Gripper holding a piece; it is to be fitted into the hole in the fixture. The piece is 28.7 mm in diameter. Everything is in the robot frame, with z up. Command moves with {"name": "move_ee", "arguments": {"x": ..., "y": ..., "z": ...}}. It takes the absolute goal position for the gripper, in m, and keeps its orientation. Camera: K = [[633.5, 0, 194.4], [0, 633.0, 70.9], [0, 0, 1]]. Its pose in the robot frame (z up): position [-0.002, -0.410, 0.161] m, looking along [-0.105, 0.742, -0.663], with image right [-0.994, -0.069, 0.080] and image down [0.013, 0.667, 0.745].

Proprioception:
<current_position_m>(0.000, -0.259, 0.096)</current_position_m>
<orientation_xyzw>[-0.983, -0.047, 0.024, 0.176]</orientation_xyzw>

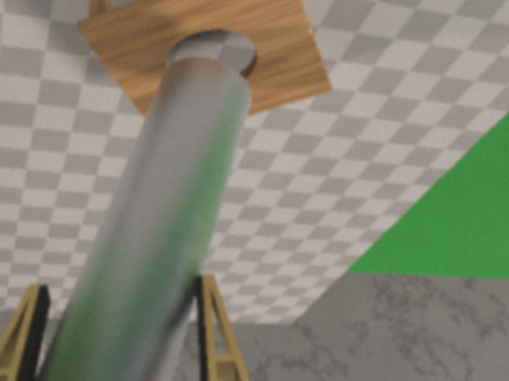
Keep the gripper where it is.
{"name": "move_ee", "arguments": {"x": 0.000, "y": -0.259, "z": 0.096}}
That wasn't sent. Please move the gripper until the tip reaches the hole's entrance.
{"name": "move_ee", "arguments": {"x": -0.002, "y": -0.259, "z": 0.086}}
